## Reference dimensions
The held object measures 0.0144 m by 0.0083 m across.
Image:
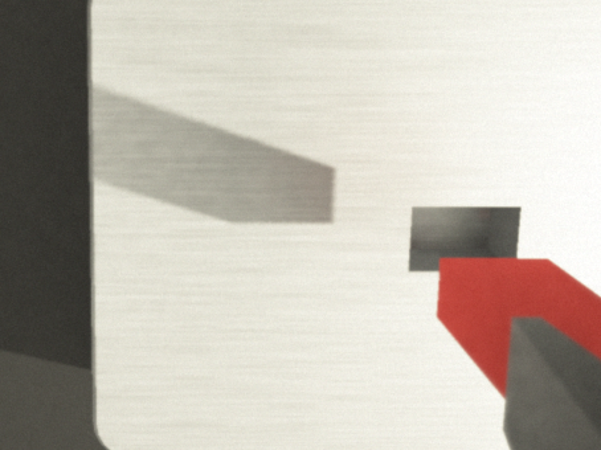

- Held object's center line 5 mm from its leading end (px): (506, 300)

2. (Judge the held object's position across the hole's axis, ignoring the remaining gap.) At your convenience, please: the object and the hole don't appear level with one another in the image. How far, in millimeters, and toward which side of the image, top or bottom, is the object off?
Toward the bottom, 1.8 mm

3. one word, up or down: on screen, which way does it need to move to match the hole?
up
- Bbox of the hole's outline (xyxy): [407, 206, 521, 272]
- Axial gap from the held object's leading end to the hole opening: 15.5 mm
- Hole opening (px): (464, 239)
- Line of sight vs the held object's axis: 29 degrees
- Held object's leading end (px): (491, 287)
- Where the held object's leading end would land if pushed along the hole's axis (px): (452, 250)
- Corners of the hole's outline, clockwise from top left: (411, 206), (521, 206), (516, 272), (407, 272)
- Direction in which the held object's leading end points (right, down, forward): [0.00, -0.19, 0.98]
